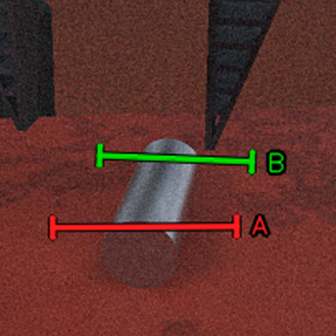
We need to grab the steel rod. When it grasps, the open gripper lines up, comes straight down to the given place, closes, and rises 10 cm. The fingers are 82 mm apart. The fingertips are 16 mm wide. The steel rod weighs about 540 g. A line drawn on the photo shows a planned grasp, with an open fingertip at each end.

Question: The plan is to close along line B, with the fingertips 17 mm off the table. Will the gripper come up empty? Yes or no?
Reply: Yes
